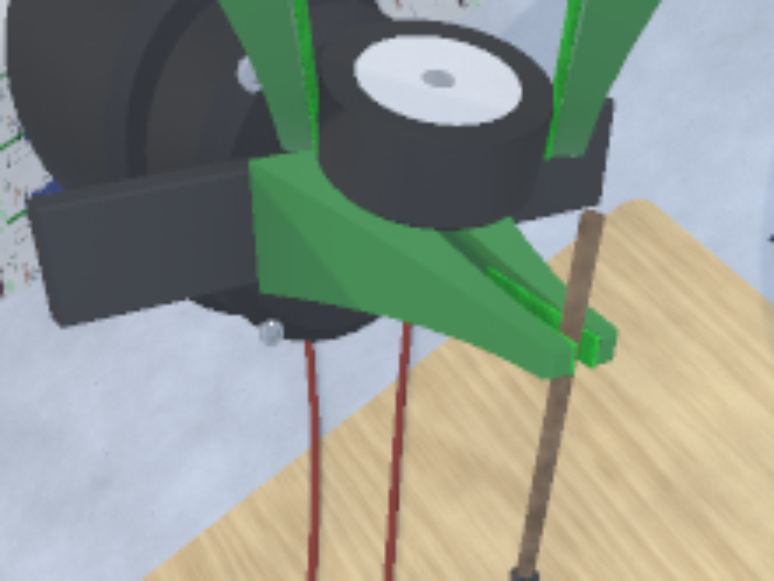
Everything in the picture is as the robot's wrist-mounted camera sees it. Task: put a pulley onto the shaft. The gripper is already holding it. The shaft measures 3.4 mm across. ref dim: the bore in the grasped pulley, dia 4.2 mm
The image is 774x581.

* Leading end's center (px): (427, 168)
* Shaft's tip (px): (592, 216)
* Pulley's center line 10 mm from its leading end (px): (438, 83)
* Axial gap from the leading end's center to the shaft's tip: 6.3 mm
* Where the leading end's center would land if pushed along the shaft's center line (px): (423, 219)
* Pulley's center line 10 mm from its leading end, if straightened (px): (433, 78)
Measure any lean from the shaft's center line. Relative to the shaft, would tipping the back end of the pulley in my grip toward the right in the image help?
No
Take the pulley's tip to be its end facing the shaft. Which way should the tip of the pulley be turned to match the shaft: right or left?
Right
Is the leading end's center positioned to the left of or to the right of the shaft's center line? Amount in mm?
Left, 22.6 mm
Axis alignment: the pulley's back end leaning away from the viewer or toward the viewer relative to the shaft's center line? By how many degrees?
Toward, 6.8°
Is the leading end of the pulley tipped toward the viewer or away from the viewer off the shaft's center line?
Away
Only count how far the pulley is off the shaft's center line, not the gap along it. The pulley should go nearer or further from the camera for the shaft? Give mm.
Further, 6.9 mm.
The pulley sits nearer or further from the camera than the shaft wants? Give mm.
Nearer, 6.9 mm.
